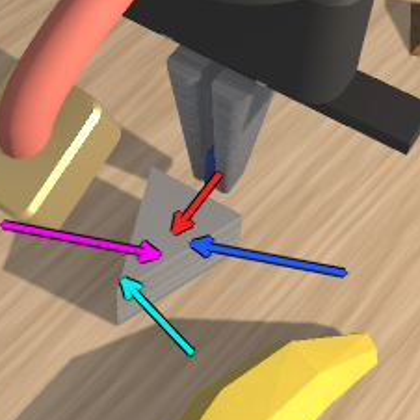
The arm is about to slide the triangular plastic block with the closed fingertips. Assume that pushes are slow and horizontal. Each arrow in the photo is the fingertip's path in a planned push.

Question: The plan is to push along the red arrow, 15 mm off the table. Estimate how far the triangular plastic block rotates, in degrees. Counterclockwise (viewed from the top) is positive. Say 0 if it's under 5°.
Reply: 0
